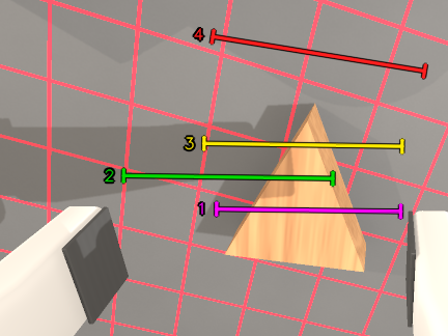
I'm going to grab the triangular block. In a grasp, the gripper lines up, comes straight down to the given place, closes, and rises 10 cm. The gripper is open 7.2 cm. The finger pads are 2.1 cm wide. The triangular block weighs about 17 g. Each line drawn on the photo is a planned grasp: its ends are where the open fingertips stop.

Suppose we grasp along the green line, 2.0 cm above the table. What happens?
The fingers miss it, and close on air.
